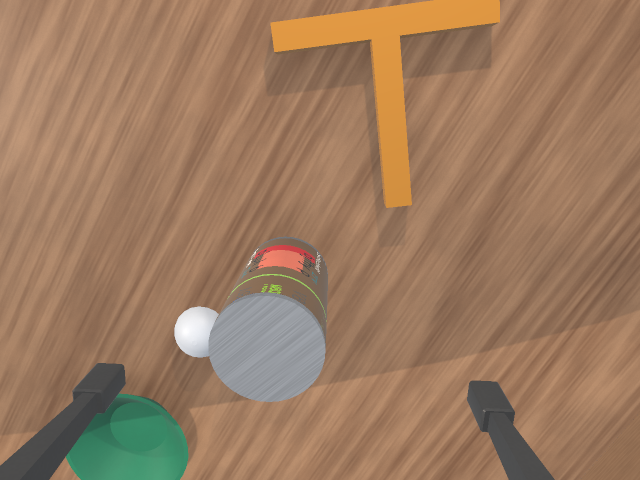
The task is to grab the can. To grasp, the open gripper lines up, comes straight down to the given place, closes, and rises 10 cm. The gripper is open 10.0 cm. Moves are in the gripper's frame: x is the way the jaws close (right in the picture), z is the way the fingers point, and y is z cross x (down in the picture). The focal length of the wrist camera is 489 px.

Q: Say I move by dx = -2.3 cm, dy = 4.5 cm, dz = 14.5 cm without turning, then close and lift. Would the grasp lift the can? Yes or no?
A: Yes

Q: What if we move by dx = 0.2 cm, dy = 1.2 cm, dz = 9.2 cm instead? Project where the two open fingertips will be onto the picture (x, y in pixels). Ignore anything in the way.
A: (210, 294) and (418, 303)

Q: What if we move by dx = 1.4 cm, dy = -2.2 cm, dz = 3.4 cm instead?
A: (199, 269) and (488, 281)
